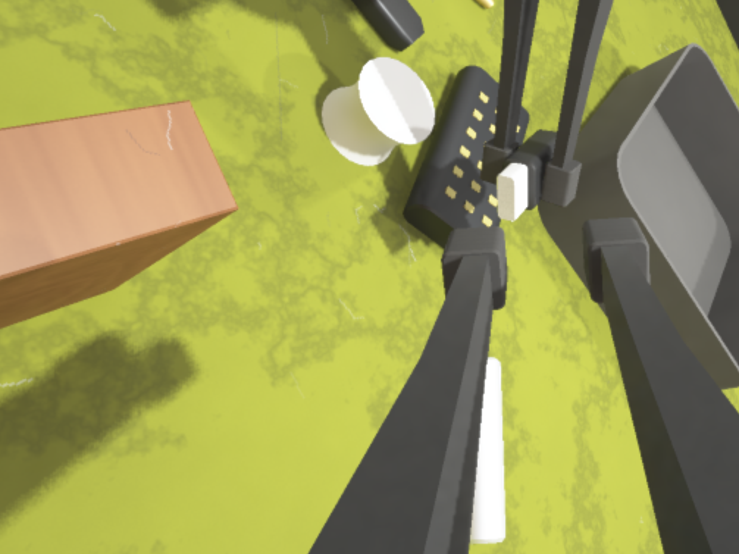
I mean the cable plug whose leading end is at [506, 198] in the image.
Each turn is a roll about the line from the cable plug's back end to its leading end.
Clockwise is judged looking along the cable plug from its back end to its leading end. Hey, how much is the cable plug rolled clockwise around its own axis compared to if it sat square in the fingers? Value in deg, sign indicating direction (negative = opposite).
9
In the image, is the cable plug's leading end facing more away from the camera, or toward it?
toward
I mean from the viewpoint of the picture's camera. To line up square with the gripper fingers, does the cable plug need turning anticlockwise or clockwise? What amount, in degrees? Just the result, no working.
clockwise, 9°
